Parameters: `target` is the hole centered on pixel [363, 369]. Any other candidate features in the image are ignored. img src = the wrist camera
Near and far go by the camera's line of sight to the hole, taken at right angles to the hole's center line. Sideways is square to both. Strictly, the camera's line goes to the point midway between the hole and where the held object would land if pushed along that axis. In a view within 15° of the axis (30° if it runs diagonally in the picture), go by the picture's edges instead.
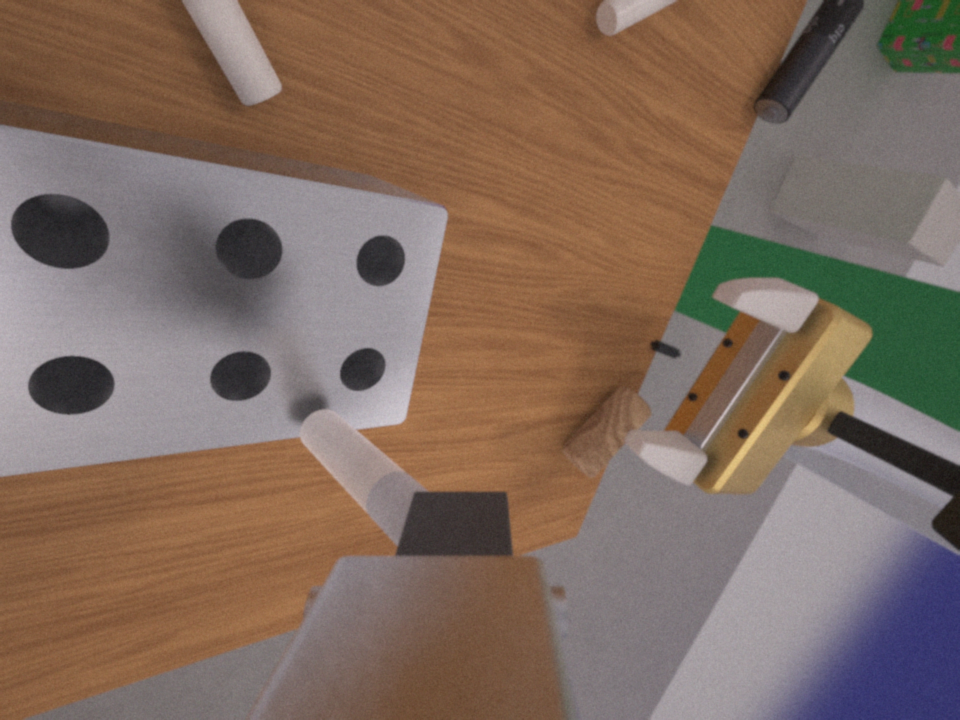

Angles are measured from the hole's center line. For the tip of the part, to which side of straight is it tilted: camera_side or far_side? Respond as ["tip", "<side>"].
["tip", "far_side"]

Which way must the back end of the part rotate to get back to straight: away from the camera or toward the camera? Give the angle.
Away from the camera, 5.5°

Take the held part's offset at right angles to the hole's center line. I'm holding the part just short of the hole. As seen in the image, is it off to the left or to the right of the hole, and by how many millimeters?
To the left, 20.0 mm

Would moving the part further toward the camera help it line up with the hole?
Yes

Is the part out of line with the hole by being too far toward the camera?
No

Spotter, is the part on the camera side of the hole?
No

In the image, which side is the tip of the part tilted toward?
Left

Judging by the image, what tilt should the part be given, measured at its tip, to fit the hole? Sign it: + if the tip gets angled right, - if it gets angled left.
7.9°
